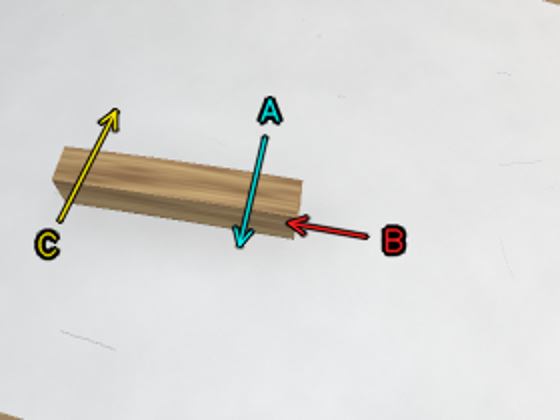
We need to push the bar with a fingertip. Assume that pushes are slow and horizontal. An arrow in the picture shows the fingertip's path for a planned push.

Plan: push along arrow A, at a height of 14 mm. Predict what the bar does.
It slides, and turns clockwise by about 35° (seen from above).
